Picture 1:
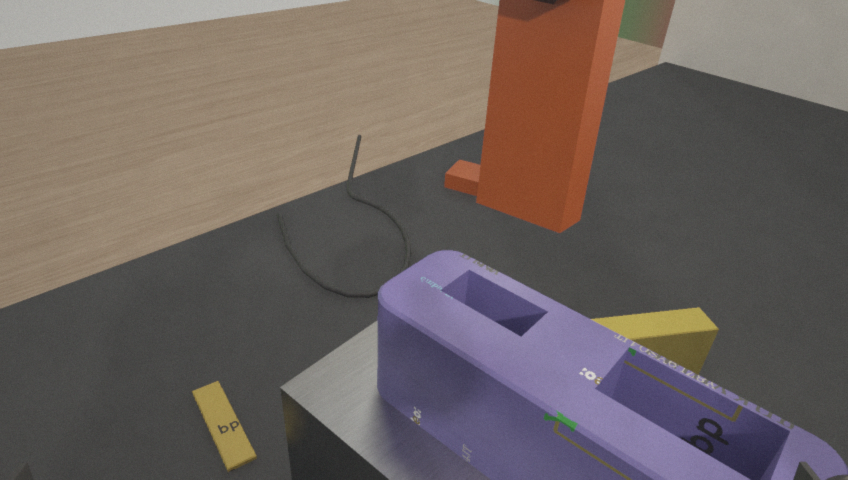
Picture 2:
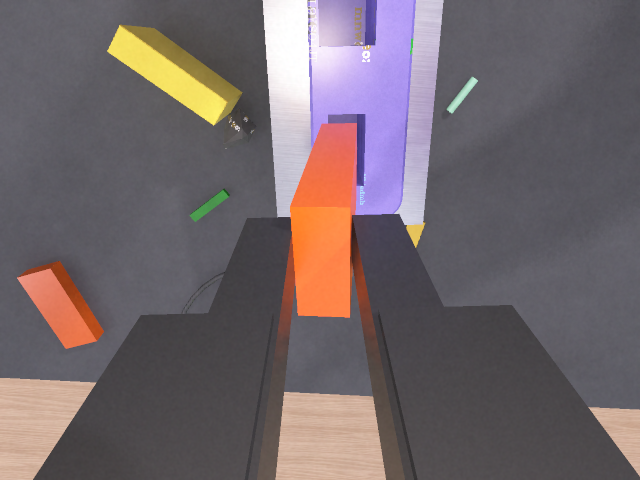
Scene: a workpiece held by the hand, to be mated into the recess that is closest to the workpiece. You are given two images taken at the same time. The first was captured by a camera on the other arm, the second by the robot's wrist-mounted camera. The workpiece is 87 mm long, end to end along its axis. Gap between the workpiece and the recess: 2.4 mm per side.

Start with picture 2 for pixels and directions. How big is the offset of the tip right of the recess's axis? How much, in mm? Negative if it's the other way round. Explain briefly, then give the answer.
Tip at (339, 162), recess at (346, 151)
Gap along the axis ≈ 42.4 mm
Pushed straight in, it lands at (336, 142)
Its miss has a component of 10.6 px left
Scale that way ≈ 1.83 px/mm
Offset = 10.6 / 1.83 = 5.8 mm
Answer: -5.8
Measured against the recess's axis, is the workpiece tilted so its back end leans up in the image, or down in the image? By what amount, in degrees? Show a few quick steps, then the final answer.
Tip at (339, 162)
50 mm back along its center line: (331, 209)
If it were straight, that would be at (346, 199)
The difference has a component of 9.9 px down in the image
At about 2.72 px/mm, that's 9.9 / 2.72 = 3.6 mm
Its back end leans asin(3.6 / 50) = 4° that way, so its tip points up in the image
Answer: Down, 4°
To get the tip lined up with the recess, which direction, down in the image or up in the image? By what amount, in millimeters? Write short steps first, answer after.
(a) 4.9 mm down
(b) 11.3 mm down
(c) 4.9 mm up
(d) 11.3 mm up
Tip at (339, 162), recess at (346, 151)
Gap along the axis ≈ 42.4 mm
Pushed straight in, it lands at (336, 142)
Its miss has a component of 9.0 px up in the image
Scale that way ≈ 1.83 px/mm
Offset = 9.0 / 1.83 = 4.9 mm
Answer: a
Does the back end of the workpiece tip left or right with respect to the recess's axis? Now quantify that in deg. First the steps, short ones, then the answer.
Tip at (339, 162)
50 mm back along its center line: (331, 209)
If it were straight, that would be at (346, 199)
The difference has a component of 14.6 px left
At about 2.89 px/mm, that's 14.6 / 2.89 = 5.1 mm
Its back end leans asin(5.1 / 50) = 6° that way, so its tip points right
Answer: Left, 6°
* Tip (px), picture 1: (527, 211)
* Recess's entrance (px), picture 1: (493, 300)
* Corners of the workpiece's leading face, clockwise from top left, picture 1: (476, 202), (498, 192), (580, 220), (559, 233)
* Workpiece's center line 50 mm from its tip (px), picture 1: (549, 72)
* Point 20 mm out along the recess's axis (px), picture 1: (499, 261)
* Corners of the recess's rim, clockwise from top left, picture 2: (327, 114), (365, 113), (363, 186), (328, 186)
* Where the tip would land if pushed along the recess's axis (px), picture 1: (511, 299)
